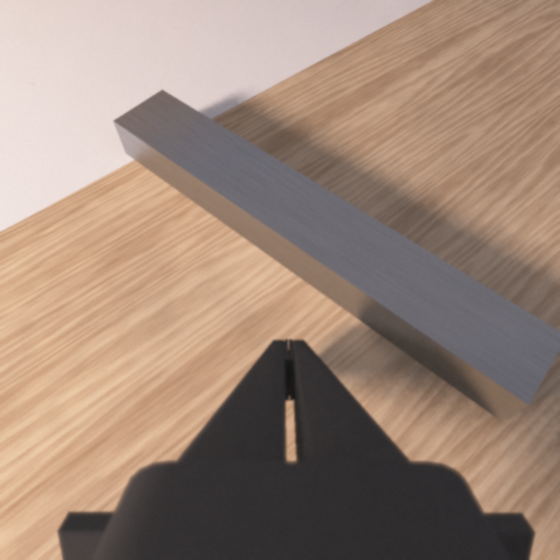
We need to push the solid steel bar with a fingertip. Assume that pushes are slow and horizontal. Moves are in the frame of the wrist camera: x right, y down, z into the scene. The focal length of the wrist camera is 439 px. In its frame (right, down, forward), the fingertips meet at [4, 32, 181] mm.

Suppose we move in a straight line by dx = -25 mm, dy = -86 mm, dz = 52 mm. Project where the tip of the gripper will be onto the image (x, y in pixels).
[238, 179]

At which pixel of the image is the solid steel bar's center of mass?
[302, 226]

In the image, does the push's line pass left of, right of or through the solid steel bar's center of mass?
Left of it

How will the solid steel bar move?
It slides, and turns clockwise by about 10° (seen from above).

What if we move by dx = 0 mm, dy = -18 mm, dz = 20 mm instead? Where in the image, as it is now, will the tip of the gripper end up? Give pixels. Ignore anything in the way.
[287, 311]

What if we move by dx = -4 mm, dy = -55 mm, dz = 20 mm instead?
[278, 229]

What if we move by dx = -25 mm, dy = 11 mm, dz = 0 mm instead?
[227, 385]

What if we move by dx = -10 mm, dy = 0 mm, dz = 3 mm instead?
[264, 356]
